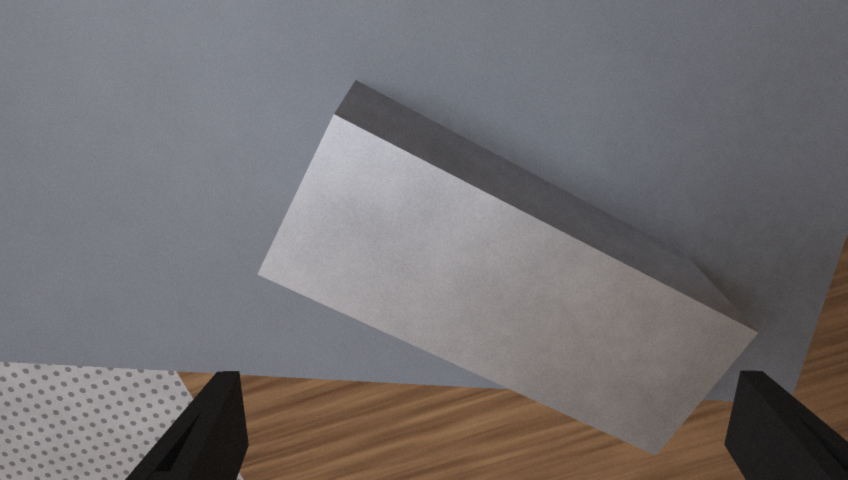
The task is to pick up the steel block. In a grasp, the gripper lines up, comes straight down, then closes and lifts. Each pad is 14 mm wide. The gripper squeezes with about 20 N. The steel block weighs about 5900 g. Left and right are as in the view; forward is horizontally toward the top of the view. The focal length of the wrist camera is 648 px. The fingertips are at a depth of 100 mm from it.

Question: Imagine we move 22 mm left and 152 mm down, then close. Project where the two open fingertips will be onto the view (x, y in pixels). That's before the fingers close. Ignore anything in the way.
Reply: (290, 153) and (492, 152)

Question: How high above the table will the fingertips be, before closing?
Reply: 41 mm

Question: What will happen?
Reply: It slips out of the fingers as they lift.
